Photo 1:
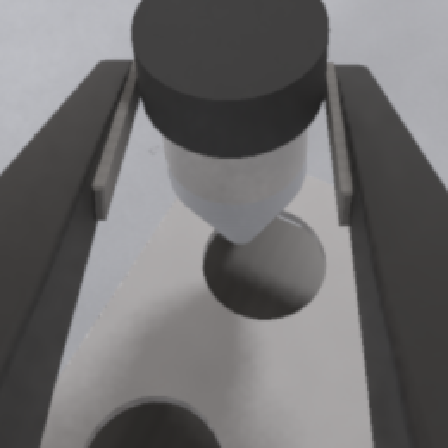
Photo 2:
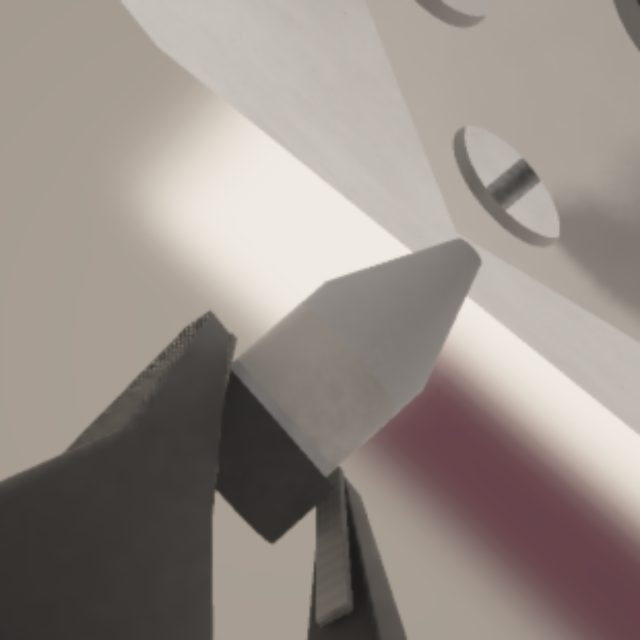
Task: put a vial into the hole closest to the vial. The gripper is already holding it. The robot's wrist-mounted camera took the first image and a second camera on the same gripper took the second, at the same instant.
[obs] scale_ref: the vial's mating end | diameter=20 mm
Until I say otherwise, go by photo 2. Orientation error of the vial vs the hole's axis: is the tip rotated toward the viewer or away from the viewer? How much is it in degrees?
Toward, 1°
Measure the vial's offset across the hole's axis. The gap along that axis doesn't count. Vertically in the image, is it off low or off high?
Low
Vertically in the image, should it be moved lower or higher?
Higher
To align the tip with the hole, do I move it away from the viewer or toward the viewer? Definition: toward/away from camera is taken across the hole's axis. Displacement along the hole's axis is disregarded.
Toward
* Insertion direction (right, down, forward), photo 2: [0.77, -0.63, 0.10]
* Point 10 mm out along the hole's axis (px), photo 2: (450, 232)
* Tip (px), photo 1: (240, 230)
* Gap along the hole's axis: 9 mm
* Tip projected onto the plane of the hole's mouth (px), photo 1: (240, 259)
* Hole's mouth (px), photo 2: (504, 188)
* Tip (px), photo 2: (468, 251)
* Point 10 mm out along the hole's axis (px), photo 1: (265, 228)
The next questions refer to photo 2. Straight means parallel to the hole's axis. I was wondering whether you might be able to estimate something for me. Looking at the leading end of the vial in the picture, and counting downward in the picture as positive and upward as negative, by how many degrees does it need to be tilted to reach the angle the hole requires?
+2°
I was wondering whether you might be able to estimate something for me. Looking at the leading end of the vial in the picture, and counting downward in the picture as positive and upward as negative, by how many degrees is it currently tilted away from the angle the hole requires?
-2°
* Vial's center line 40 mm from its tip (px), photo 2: (252, 442)
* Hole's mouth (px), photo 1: (264, 260)
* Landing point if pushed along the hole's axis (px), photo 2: (517, 211)
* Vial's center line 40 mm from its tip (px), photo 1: (232, 60)
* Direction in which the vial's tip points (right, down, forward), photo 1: [0.02, 0.71, 0.70]
